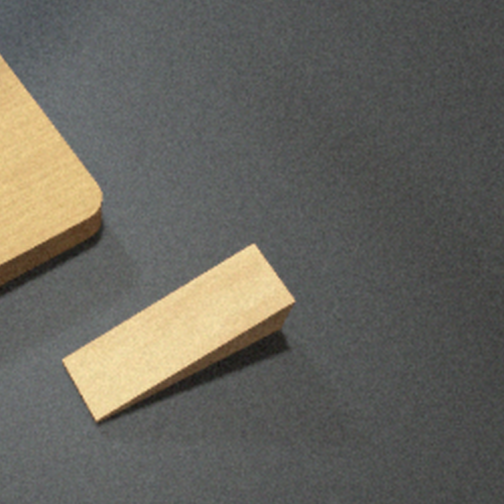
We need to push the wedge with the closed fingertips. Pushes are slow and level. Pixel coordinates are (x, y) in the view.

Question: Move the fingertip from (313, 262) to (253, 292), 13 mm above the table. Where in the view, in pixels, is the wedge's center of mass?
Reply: (198, 325)

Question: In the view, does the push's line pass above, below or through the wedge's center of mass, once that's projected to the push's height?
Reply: Through it

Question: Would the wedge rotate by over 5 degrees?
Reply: No.
